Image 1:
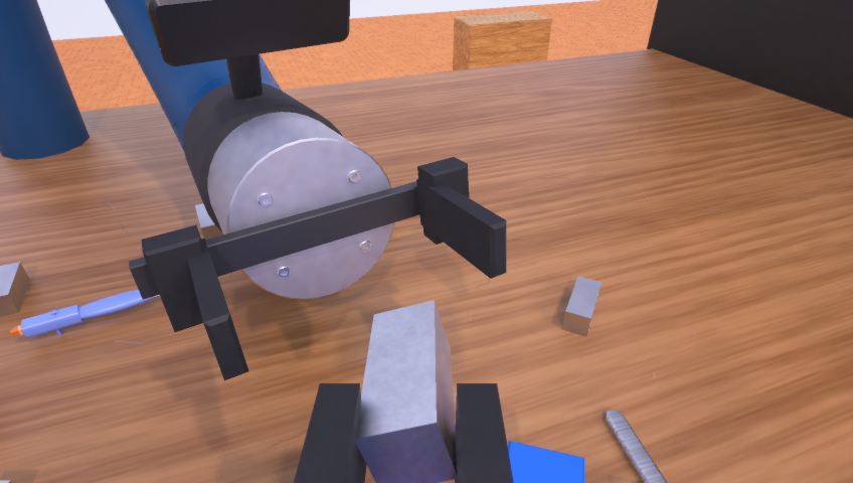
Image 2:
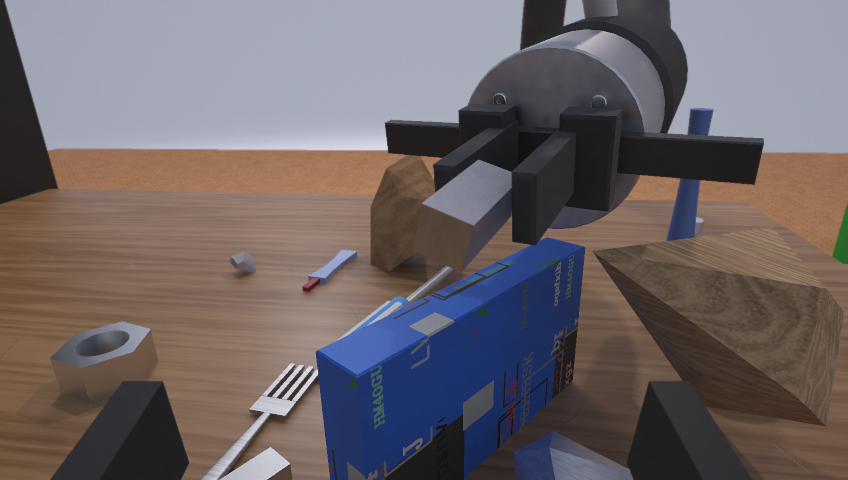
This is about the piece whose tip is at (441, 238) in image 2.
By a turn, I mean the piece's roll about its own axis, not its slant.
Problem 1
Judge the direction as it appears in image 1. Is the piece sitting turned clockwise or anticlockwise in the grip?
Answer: anticlockwise

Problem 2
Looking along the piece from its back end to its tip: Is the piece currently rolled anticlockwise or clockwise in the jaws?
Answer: anticlockwise
